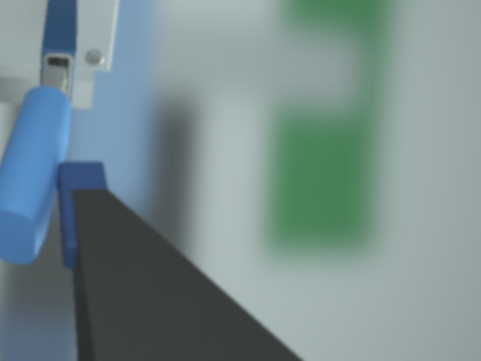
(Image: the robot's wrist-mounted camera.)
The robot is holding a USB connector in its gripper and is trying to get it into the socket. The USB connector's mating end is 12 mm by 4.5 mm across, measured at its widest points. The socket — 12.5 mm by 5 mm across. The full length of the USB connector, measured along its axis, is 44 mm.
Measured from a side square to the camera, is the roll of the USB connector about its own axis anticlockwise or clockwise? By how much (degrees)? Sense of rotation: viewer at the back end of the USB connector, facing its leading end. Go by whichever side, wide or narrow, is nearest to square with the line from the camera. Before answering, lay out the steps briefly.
Across its leading end, its midline runs from (47, 85) to (66, 87)
Square to the camera, that would run from (47, 83) to (66, 89)
So it's rolled about 11° anticlockwise
Answer: anticlockwise, 11°

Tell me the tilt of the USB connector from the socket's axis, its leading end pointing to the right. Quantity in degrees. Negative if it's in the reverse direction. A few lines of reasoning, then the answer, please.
Leading end at (56, 86)
30 mm back along its center line: (28, 180)
If it were straight, that would be at (49, 181)
The difference has a component of 20.9 px to the left
At about 5.25 px/mm, that's 20.9 / 5.25 = 4.0 mm
Its back end leans asin(4.0 / 30) = 8° that way, so its leading end points to the right
Answer: +8

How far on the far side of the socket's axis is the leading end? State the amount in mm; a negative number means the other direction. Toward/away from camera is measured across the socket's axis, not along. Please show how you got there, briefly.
Leading end at (56, 86), socket at (57, 79)
Gap along the axis ≈ 1.9 mm
Pushed straight in, it lands at (57, 82)
Its miss has a component of 3.0 px further from the camera
Scale that way ≈ 3.38 px/mm
Offset = 3.0 / 3.38 = 0.9 mm
Answer: +0.9

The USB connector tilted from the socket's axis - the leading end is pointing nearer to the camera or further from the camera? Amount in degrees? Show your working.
If it were straight, the USB connector would be seen about 37° from end-on
It's seen about 38° from end-on
Its back end leans 38 - 37 = 1° further from the camera, so its leading end points nearer to the camera
Answer: nearer, 1°

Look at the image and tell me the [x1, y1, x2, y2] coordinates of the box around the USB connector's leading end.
[47, 64, 67, 107]

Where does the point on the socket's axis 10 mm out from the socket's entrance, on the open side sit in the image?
(55, 105)

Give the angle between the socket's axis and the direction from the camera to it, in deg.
36°

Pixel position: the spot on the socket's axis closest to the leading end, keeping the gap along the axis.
(57, 83)
